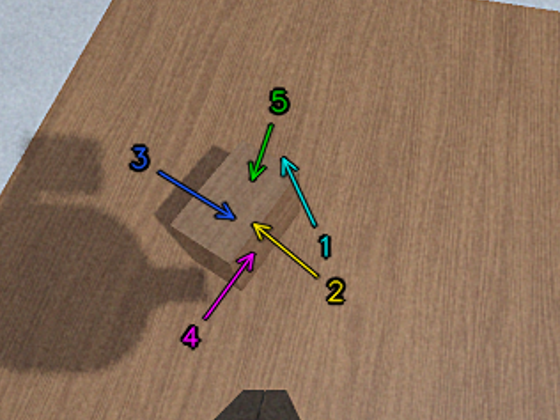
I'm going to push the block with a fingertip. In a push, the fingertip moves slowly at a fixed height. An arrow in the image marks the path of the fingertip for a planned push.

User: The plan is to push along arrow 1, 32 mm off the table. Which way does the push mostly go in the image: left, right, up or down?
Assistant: up

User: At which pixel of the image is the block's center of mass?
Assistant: (242, 217)

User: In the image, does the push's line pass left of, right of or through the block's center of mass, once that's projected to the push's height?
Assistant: Right of it

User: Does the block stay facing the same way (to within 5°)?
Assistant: No
